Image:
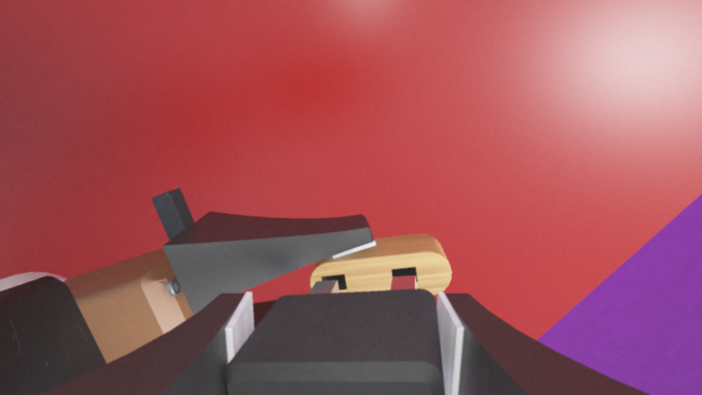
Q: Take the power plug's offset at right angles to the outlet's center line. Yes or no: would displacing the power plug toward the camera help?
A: No
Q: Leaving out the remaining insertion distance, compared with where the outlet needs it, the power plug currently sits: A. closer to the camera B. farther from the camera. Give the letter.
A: A
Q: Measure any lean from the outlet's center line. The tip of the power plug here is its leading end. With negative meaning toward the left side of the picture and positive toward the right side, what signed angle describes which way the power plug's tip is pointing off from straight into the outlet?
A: +5.6°
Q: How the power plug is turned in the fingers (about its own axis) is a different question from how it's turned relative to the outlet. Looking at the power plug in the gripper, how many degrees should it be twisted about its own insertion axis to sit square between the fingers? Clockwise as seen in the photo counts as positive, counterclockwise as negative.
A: 8.9°
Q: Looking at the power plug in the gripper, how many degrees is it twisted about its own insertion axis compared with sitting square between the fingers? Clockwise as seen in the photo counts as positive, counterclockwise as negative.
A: -8.9°
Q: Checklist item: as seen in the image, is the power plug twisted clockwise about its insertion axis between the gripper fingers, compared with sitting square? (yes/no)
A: No
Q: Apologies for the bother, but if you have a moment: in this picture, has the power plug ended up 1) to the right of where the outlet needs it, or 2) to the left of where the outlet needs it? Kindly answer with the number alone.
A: 2
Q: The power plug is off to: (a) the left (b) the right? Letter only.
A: a
